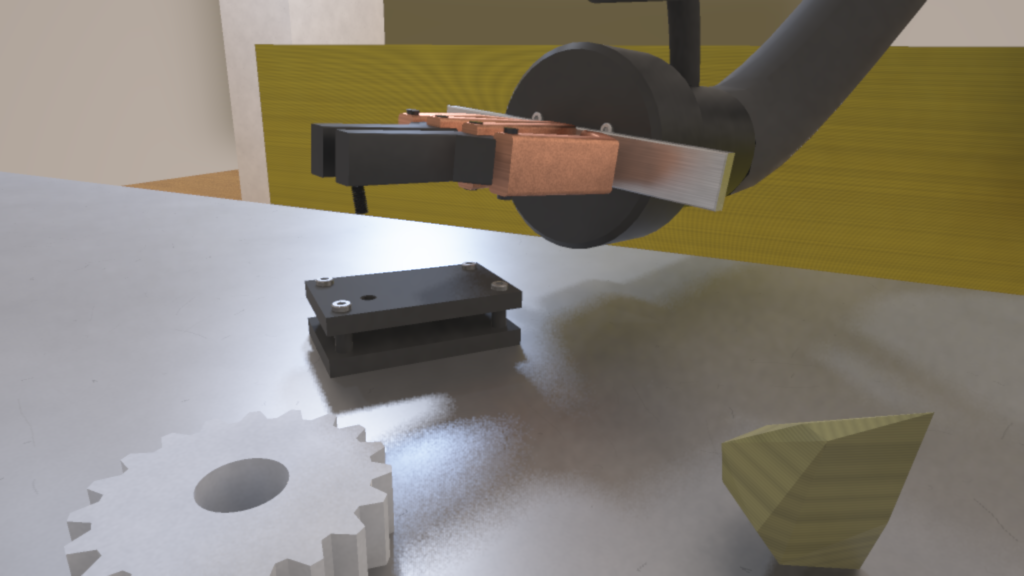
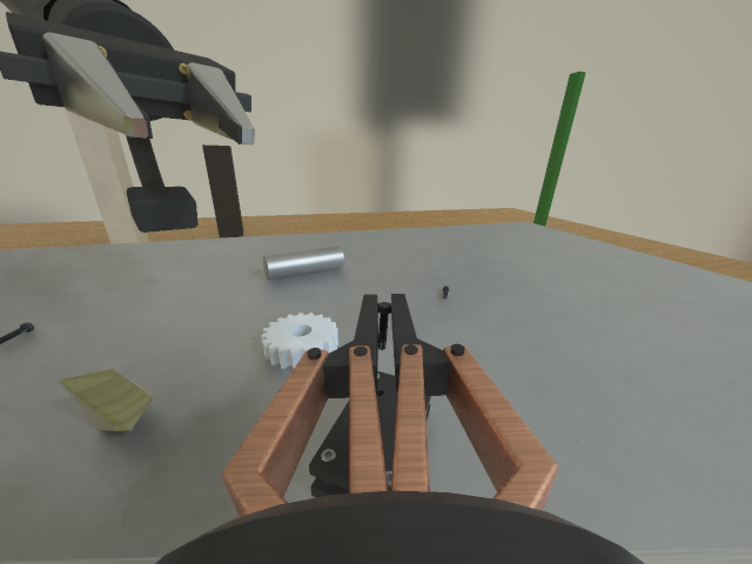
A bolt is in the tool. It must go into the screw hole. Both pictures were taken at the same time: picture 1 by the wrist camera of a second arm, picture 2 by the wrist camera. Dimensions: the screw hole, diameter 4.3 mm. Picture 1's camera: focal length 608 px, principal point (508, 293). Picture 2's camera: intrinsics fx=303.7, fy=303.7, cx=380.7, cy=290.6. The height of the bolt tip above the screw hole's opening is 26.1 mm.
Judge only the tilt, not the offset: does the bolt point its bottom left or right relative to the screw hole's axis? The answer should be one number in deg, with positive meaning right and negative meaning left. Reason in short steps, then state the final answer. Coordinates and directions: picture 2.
Bottom at (381, 348)
20 mm back along its center line: (384, 308)
If it were straight, that would be at (383, 310)
The difference has a component of 1.1 px right
At about 2.25 px/mm, that's 1.1 / 2.25 = 0.5 mm
Its back end leans asin(0.5 / 20) = 1° that way, so its bottom points left
So: -1

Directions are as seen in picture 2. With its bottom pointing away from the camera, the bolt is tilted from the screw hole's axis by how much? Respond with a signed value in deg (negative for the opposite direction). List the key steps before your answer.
If it were straight, the bolt would be seen about 55° from end-on
It's seen about 62° from end-on
Its back end leans 62 - 55 = 7° away from the camera, so its bottom points towards the camera
So: -7
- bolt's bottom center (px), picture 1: (361, 212)
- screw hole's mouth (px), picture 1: (368, 297)
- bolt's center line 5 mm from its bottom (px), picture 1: (359, 195)
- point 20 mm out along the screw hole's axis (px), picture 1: (365, 233)
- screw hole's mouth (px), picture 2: (380, 392)
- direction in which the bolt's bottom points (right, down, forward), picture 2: [-0.06, 0.95, 0.31]
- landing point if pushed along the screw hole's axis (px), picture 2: (379, 391)
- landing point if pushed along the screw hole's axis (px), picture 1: (366, 298)

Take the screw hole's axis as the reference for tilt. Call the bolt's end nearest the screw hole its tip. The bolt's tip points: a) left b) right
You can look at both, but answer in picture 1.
b
